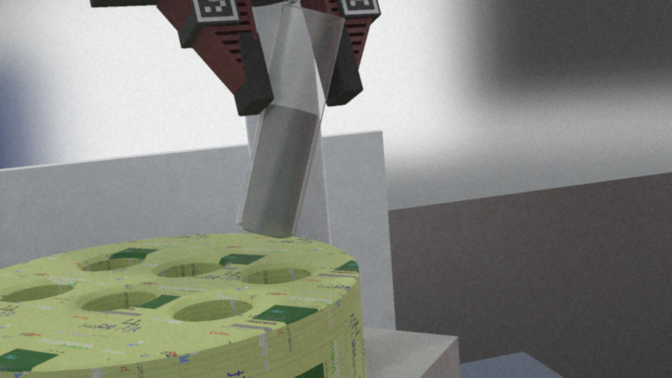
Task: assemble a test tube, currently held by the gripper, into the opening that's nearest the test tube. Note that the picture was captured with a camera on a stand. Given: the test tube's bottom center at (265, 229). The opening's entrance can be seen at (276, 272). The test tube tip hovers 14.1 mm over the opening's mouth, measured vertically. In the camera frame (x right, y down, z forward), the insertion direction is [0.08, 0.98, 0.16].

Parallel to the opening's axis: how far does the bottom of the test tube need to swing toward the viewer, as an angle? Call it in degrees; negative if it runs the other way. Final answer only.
+3
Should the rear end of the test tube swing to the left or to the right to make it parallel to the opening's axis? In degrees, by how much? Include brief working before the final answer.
Bottom at (265, 229)
50 mm back along its center line: (293, 102)
If it were straight, that would be at (253, 99)
The difference has a component of 39.6 px to the right
At about 2.68 px/mm, that's 39.6 / 2.68 = 14.8 mm
Its rear end leans asin(14.8 / 50) = 17° that way, so its bottom points to the left
=> 17° left
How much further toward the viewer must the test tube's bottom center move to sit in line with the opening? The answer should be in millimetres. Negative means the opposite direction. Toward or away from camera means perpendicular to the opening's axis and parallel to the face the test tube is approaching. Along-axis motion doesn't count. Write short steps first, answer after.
Bottom at (265, 229), opening at (276, 272)
Gap along the axis ≈ 14.1 mm
Pushed straight in, it lands at (269, 265)
Its miss has a component of 7.9 px away from the viewer
Scale that way ≈ 0.68 px/mm
Offset = 7.9 / 0.68 = 11.6 mm
=> +11.6
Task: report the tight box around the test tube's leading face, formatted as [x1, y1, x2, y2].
[238, 221, 292, 238]
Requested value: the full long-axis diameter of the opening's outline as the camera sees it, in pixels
70
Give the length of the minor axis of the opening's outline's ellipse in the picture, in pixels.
18
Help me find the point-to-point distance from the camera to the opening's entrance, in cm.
29.7 cm
